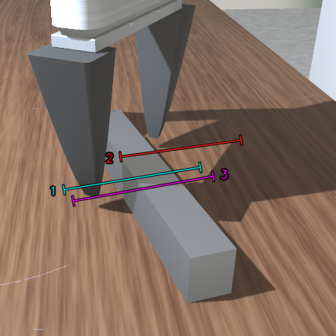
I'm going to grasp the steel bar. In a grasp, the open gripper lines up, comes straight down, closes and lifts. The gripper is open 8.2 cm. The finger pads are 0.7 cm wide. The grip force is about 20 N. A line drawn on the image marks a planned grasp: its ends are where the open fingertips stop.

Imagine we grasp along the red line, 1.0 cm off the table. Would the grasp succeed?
No.
